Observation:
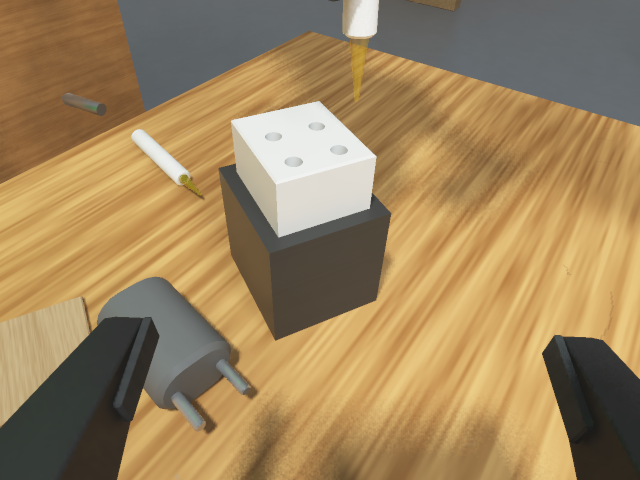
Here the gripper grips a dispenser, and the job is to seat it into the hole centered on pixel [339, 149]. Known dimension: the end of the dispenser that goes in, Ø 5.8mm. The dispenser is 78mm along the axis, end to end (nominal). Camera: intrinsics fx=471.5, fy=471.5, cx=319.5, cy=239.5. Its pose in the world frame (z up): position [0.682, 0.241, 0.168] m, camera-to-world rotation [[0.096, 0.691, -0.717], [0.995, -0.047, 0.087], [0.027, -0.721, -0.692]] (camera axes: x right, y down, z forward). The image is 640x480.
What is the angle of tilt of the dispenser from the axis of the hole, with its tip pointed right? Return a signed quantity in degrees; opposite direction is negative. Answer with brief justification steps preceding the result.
Tip at (356, 101)
20 mm back along its center line: (359, 33)
If it were straight, that would be at (362, 35)
The difference has a component of 2.7 px left
At about 3.52 px/mm, that's 2.7 / 3.52 = 0.8 mm
Its tail end leans asin(0.8 / 20) = 2° that way, so its tip points right
So: 2
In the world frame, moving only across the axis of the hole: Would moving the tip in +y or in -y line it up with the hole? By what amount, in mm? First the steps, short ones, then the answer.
Move right ≈ -4.5 mm, along [0.18, 0.98, 0.00]
Move away from the camera ≈ 4.7 mm, along [-0.98, 0.18, 0.00]
y: -4.5 × 0.98 + 4.7 × 0.18 = -3.6 mm
So: -y, 3.6 mm
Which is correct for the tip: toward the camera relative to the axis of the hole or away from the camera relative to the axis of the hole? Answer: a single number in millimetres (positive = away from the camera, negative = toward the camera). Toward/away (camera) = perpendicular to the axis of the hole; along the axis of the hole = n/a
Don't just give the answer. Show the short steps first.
Tip at (356, 101), hole at (339, 149)
Gap along the axis ≈ 21.3 mm
Pushed straight in, it lands at (351, 158)
Its miss has a component of 7.6 px toward the camera
Scale that way ≈ 1.61 px/mm
Offset = 7.6 / 1.61 = 4.7 mm
So: -4.7
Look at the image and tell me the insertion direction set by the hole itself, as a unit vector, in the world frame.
[0.00, 0.00, -1.00]
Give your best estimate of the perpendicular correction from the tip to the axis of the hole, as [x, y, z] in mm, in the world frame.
[-5.5, -3.6, 0.0]
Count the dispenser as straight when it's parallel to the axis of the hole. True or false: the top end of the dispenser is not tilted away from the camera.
False
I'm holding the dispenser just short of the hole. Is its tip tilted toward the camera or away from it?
Toward the camera.
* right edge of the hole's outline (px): (347, 150)
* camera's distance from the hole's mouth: 16.9 cm
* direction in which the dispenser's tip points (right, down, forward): [0.01, 0.77, 0.64]
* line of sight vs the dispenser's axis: 67°
